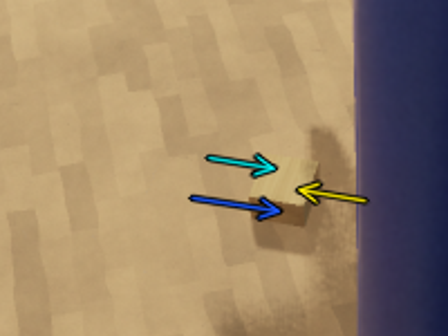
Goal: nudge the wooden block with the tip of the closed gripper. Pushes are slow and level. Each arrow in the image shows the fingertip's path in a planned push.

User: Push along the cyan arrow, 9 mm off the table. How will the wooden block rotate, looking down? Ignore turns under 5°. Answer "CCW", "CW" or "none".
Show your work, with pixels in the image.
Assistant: The push goes from (208, 157) to (273, 168).
In the image, it goes mostly right.
The center of mass is at (284, 189).
The push's line passes above the center of mass.
Pushing right, above the center of mass, turns it clockwise.
Answer: CW
